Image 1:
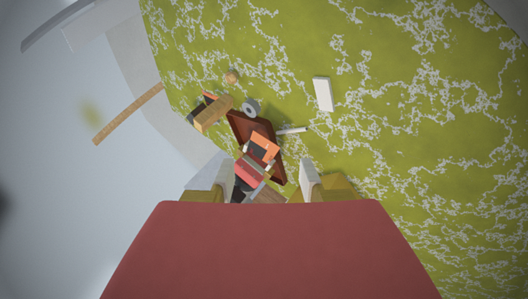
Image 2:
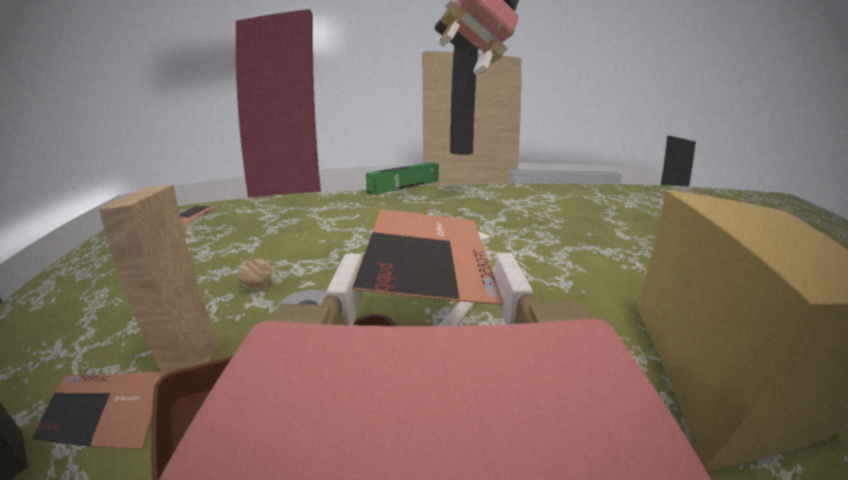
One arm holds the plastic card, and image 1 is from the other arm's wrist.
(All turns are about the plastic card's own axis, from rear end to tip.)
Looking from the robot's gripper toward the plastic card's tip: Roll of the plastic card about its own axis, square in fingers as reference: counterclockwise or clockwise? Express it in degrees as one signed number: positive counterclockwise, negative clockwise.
-7
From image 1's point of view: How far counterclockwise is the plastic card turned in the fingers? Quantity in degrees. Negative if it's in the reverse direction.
+7
